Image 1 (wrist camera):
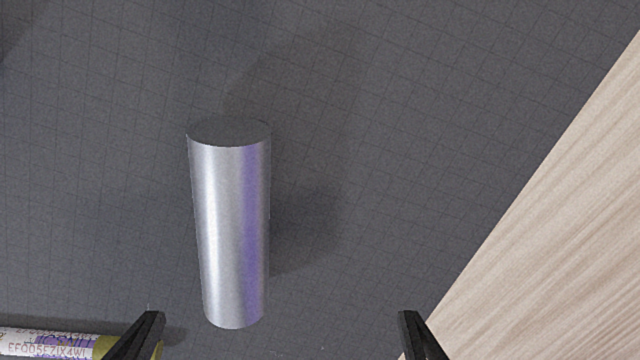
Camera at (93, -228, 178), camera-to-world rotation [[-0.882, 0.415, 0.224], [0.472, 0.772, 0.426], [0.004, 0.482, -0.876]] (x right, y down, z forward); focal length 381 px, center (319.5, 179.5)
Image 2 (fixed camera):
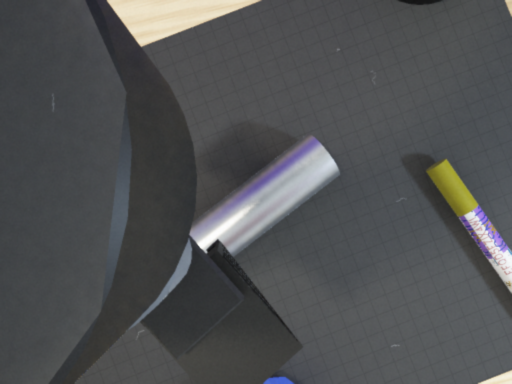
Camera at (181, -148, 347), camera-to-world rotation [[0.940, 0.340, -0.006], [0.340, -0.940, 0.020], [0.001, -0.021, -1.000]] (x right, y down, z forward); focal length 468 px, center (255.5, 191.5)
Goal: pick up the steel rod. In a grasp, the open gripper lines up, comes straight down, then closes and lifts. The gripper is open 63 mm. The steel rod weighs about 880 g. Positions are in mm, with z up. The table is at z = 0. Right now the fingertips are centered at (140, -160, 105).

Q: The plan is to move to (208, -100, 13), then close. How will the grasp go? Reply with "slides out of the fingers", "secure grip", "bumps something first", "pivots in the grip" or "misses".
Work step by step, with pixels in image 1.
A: Open fingertips: (194, 293) and (301, 293)
Their height above the table: 13 mm
Way in: clear.
The fingers overlap it by 23 mm from their tips.
Width at the pads: 36 mm
Once gripped, the pads press on it head-on.
Weight: about 880 g
Center of mass: (233, 227), 52 mm horizontally from the middle of where it's gripped
That's more twist than the pads can resist.
Answer: pivots in the grip
